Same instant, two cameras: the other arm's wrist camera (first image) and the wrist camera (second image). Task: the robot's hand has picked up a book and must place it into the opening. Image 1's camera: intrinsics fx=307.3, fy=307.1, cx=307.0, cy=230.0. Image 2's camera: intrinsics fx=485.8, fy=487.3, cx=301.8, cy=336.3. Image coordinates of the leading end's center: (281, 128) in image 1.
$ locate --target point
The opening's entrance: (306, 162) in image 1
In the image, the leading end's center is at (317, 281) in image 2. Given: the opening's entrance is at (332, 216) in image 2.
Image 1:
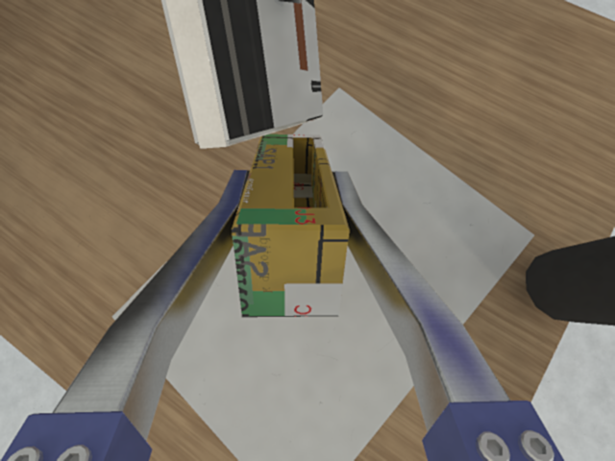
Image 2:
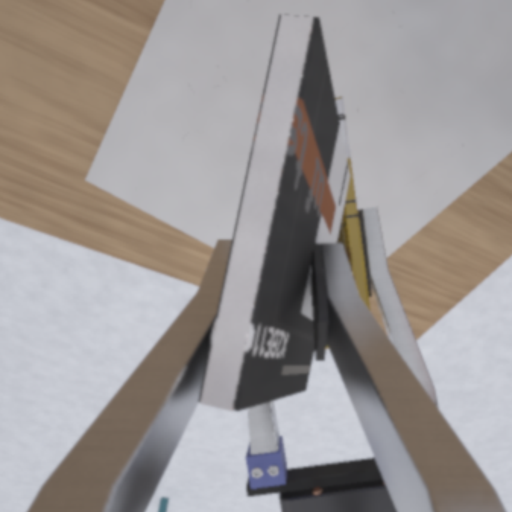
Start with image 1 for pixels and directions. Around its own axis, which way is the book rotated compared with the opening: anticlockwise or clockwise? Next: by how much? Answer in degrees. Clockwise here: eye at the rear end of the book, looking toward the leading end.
clockwise, 19 deg

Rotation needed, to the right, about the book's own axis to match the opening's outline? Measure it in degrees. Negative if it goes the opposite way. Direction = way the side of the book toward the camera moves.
19

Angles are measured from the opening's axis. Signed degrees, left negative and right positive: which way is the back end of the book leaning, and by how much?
-7°

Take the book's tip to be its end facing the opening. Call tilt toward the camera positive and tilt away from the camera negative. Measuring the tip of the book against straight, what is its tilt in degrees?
+10°

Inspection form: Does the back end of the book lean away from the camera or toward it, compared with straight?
The back end leans 10° away from the camera.

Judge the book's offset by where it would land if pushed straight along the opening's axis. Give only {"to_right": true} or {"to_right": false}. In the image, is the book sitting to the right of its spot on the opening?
{"to_right": false}

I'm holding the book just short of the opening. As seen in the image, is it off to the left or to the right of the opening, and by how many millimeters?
To the left, 9.9 mm

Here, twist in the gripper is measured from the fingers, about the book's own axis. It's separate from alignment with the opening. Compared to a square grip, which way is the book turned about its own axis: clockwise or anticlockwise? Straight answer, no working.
clockwise

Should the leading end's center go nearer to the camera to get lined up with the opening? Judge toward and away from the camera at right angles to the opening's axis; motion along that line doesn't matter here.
no
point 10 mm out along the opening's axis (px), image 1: (306, 140)
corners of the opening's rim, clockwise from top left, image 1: (293, 136), (313, 136), (328, 207), (293, 207)
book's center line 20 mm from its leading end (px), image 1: (272, 62)
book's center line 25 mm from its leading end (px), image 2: (307, 268)
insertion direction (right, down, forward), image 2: [0.02, -0.09, 1.00]
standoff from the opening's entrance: 21.8 mm
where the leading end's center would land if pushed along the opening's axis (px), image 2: (317, 282)
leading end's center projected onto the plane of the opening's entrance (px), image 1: (282, 186)
